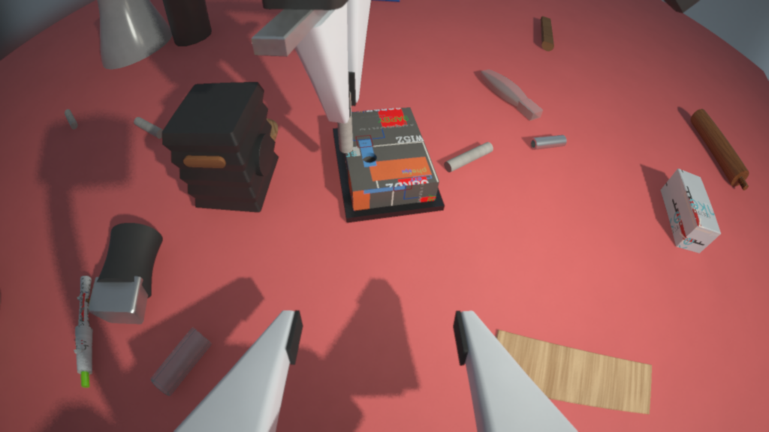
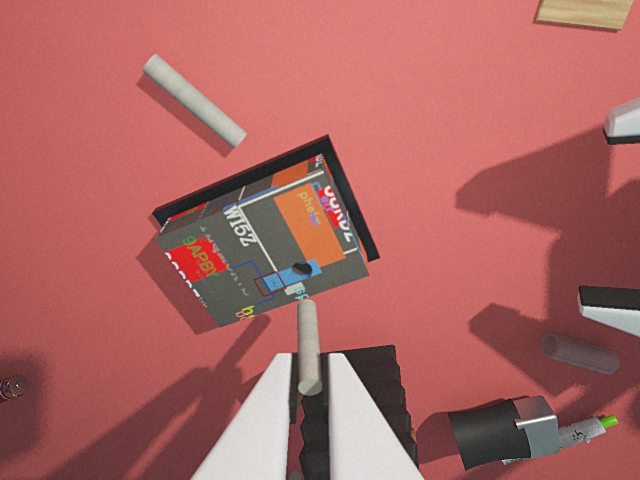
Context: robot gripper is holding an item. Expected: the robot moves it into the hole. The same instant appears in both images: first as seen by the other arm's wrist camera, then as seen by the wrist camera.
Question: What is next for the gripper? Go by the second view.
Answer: Swing the item's rear end 3° left, pivoting on its tip. Shift the item 2 mm left and 12 mm towards the camera. Then slide it straight in.
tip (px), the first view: [346, 148]
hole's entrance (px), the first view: [369, 157]
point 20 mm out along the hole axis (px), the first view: [370, 129]
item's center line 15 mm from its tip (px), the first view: [344, 127]
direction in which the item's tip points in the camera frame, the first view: [-0.03, 0.54, 0.84]
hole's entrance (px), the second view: [301, 270]
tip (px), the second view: [306, 307]
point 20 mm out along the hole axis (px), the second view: [299, 305]
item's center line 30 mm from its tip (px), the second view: [309, 370]
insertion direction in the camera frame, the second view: [0.00, -0.50, 0.86]
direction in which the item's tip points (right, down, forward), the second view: [-0.06, -0.51, 0.86]
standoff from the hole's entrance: 6 mm
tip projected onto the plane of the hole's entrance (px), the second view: [306, 297]
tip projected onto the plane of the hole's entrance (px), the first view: [346, 155]

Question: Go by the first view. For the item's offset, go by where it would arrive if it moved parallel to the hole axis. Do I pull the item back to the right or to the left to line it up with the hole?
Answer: right

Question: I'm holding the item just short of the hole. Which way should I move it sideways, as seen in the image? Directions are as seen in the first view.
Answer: Right.

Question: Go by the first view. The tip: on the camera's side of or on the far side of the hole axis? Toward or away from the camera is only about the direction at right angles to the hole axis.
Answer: far side

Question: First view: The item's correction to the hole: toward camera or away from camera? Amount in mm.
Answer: Toward camera, 2 mm.
